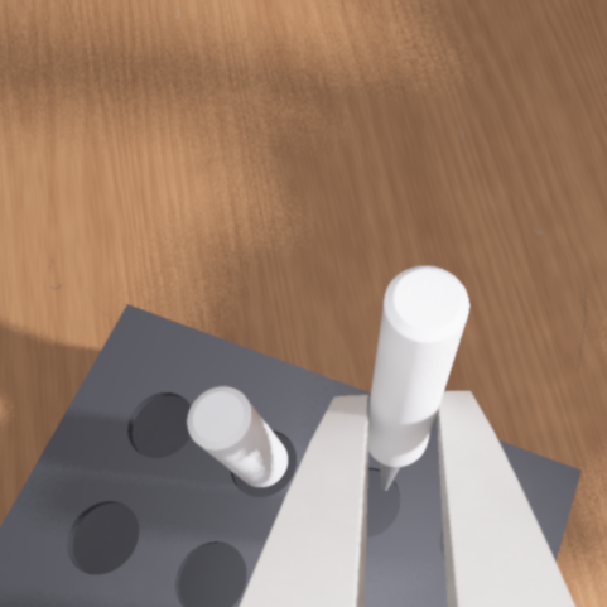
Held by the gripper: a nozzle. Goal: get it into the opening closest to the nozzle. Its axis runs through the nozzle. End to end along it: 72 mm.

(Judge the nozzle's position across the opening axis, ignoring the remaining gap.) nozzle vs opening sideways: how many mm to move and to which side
3.8 mm, left

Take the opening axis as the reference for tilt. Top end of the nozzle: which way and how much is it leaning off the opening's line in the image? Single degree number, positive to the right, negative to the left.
5°

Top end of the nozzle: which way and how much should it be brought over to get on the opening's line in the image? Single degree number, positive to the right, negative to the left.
-5°

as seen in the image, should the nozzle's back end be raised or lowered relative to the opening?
it should be lowered.
